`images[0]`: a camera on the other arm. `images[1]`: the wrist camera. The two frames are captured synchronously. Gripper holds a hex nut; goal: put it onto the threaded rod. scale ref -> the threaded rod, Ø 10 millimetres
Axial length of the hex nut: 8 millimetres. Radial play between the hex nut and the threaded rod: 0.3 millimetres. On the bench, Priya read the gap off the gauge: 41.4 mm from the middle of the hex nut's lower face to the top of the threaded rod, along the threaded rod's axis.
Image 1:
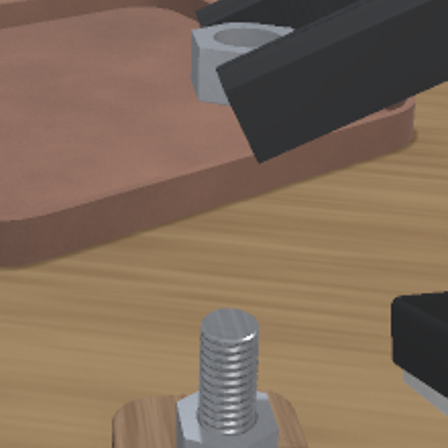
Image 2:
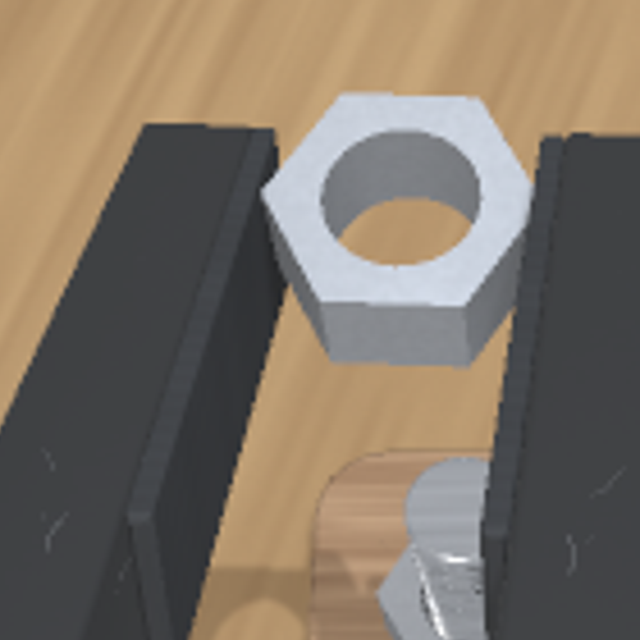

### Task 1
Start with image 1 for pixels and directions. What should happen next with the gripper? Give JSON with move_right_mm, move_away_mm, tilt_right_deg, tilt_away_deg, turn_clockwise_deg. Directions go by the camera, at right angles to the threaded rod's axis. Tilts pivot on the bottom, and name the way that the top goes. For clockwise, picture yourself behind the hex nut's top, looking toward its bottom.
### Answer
{"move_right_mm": -1.1, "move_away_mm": -0.3, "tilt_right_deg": 0, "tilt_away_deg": -2, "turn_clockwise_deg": 0}
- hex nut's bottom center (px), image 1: (245, 90)
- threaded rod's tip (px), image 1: (230, 323)
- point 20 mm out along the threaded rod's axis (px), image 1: (234, 215)
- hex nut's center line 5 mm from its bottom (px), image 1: (246, 59)
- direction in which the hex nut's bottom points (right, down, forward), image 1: [-0.02, 0.97, 0.25]
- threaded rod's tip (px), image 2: (461, 507)
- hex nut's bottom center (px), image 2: (409, 263)
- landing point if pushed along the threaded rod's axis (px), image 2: (462, 520)
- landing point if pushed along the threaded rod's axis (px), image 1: (236, 322)
